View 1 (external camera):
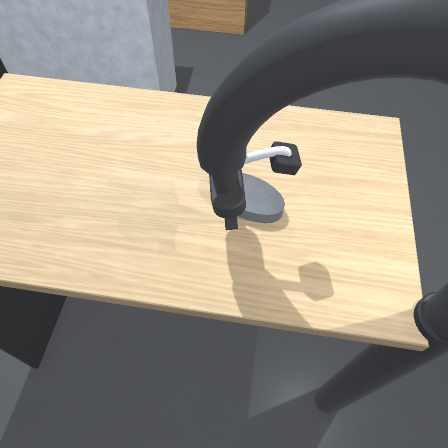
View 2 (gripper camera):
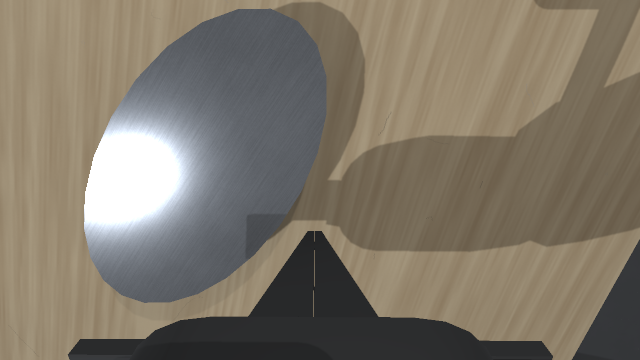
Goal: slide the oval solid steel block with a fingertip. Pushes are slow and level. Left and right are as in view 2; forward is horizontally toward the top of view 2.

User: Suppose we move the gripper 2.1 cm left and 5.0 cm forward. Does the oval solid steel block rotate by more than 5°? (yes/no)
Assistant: yes

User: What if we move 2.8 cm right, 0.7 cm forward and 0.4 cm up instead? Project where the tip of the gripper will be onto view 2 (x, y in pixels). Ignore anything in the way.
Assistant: (371, 225)
